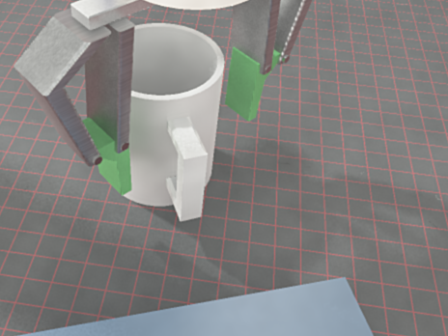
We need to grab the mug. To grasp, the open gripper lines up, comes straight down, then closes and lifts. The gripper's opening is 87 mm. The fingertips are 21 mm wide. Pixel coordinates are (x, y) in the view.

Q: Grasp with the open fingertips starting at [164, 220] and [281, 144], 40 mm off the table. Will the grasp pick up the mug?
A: Yes
